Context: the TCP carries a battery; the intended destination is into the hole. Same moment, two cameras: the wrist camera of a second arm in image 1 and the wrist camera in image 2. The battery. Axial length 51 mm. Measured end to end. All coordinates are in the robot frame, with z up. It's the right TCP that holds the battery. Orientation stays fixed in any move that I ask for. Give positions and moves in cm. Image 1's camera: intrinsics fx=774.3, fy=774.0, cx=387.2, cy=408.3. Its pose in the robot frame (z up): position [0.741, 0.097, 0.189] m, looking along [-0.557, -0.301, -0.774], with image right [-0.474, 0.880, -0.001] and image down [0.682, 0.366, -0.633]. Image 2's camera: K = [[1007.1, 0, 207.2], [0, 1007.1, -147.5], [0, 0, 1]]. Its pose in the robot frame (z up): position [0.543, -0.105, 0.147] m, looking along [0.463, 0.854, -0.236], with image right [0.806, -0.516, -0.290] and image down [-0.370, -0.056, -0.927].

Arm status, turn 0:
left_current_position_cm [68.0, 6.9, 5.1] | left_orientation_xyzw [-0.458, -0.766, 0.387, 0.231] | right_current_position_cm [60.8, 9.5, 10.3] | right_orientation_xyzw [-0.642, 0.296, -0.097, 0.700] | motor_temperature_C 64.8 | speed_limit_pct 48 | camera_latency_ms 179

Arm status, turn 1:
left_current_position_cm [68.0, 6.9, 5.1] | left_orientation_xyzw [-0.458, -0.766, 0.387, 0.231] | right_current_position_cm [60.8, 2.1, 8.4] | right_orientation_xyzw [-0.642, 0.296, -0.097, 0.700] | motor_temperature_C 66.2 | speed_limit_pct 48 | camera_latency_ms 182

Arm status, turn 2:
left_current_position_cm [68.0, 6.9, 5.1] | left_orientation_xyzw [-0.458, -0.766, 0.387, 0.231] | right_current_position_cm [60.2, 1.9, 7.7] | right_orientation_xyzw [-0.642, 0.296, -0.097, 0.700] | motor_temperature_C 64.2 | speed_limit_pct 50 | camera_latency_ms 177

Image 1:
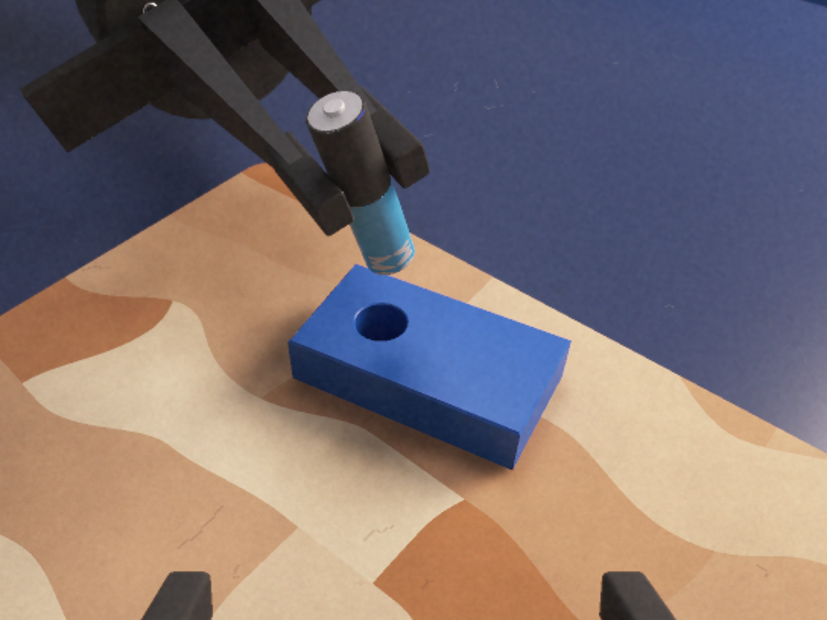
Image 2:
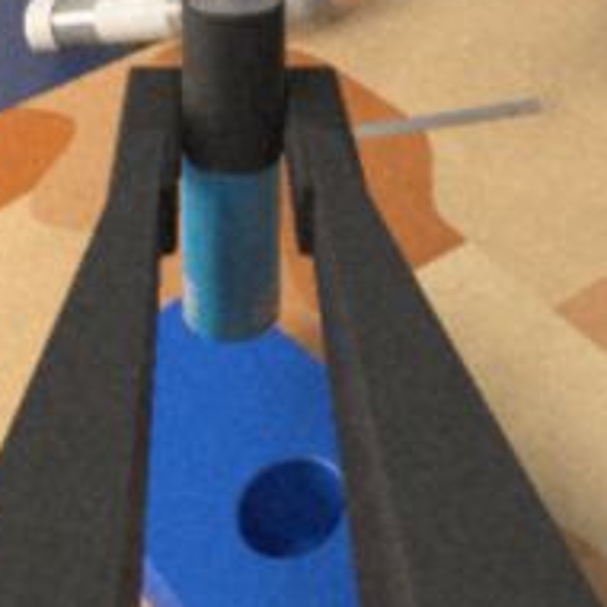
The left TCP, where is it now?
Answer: [68.0, 6.9, 5.1]
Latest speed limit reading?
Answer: 50%
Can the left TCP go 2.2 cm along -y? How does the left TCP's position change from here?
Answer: [0.0, -2.2, 0.0]
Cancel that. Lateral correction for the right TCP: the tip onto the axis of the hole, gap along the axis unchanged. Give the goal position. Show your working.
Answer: Now at [60.2, 1.9, 7.7]
Move by [-0.3, -0.5, 0.0]
x: 60.2 - 0.3 = 59.9
y: 1.9 - 0.5 = 1.4
z: 7.7 + 0.0 = 7.7
=> [59.9, 1.4, 7.7]
